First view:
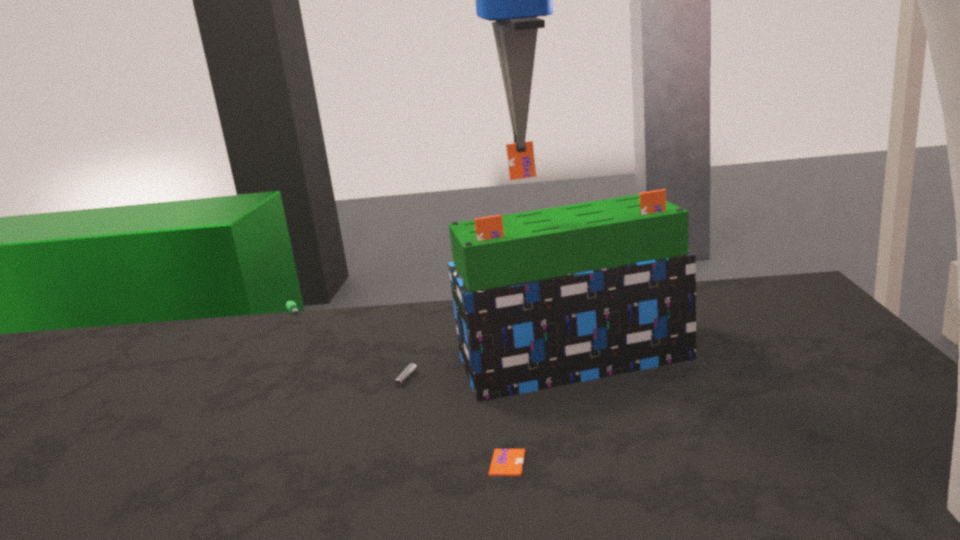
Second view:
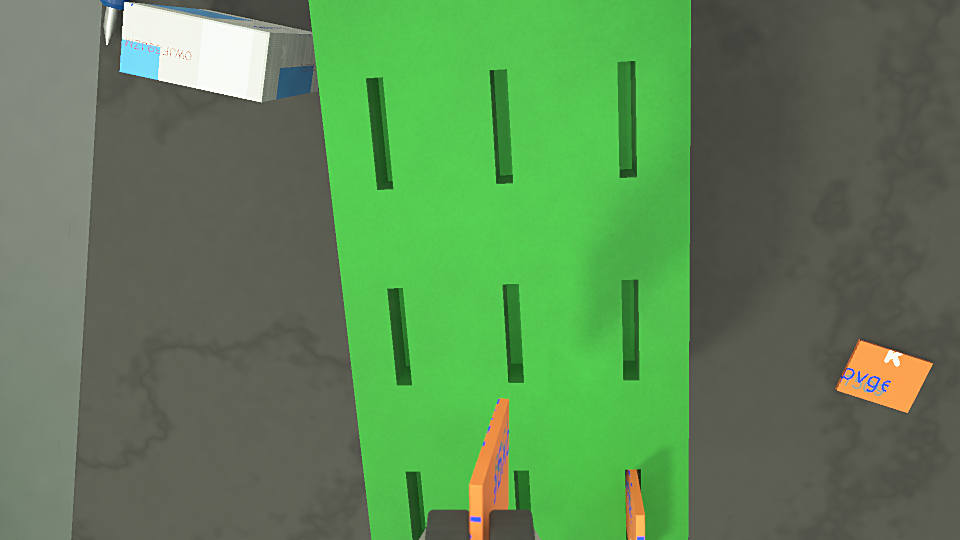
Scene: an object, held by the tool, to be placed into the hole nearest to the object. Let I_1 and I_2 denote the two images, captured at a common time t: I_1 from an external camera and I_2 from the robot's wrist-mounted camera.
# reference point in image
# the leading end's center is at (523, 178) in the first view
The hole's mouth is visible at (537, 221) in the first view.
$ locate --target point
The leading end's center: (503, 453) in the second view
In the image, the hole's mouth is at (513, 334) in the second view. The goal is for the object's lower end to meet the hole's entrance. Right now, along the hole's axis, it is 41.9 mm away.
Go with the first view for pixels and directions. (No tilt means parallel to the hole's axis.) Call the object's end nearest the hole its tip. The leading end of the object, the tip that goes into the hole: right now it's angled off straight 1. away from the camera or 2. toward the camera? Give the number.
2
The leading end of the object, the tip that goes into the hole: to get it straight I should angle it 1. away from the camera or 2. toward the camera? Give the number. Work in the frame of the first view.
1
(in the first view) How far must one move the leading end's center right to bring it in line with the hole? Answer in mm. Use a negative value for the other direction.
9.3
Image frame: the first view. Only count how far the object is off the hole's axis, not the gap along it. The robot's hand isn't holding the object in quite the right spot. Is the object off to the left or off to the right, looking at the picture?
It's off to the left.
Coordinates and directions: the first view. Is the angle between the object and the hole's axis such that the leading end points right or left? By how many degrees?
right, 1 degree
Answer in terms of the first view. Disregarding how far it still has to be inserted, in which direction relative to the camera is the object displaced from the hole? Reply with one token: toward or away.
toward
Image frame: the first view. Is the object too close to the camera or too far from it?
Too close
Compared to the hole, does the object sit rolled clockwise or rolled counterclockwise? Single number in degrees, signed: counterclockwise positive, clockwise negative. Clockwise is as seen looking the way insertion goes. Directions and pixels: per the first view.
-4
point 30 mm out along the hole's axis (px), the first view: (534, 189)
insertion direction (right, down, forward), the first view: [0.11, 0.94, 0.33]
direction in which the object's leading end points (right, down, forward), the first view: [0.12, 0.96, 0.26]
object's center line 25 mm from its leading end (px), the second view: (482, 526)
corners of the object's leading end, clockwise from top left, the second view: (498, 397), (509, 398), (508, 507), (498, 506)
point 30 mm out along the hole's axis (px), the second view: (505, 384)
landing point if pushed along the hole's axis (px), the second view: (514, 370)
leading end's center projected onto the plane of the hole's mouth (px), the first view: (527, 223)
